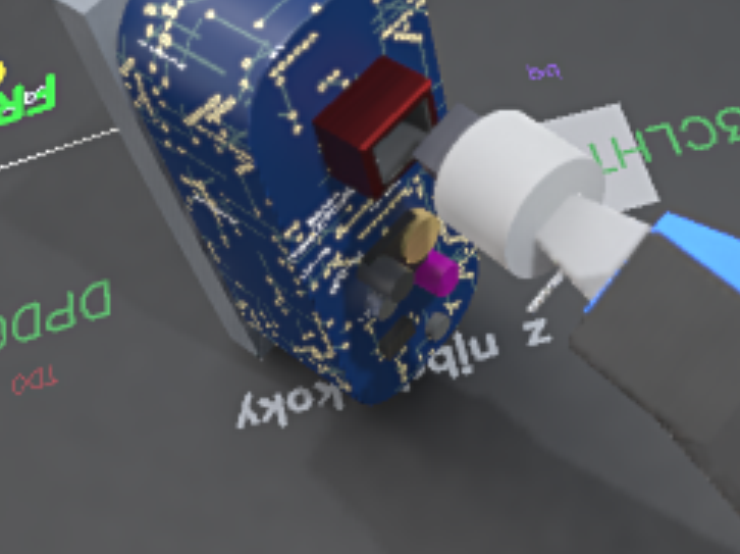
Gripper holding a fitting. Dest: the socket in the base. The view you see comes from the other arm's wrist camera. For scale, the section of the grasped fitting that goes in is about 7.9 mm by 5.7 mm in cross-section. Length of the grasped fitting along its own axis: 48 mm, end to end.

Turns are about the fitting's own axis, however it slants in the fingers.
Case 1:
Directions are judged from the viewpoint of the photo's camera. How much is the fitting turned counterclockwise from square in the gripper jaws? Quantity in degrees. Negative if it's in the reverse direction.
-10

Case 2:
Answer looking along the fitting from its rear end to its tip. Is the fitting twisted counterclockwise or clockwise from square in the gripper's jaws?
clockwise
